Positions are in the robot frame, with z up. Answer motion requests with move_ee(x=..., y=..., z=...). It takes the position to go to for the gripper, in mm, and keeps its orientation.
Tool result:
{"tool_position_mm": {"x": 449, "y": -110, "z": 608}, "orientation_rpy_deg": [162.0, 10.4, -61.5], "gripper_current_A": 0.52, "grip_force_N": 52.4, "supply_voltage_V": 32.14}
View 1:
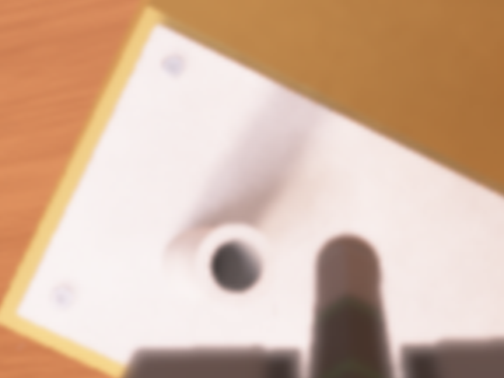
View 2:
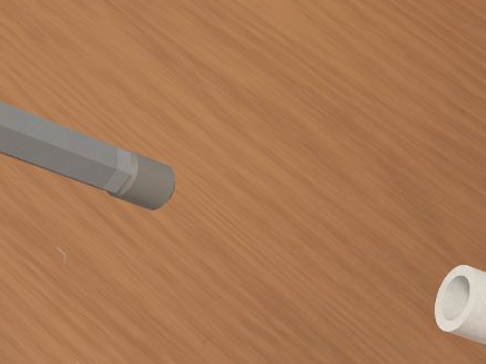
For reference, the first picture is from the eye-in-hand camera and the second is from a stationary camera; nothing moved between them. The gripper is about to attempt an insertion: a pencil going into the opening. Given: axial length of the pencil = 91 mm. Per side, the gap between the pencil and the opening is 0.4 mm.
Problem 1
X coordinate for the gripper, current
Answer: 449
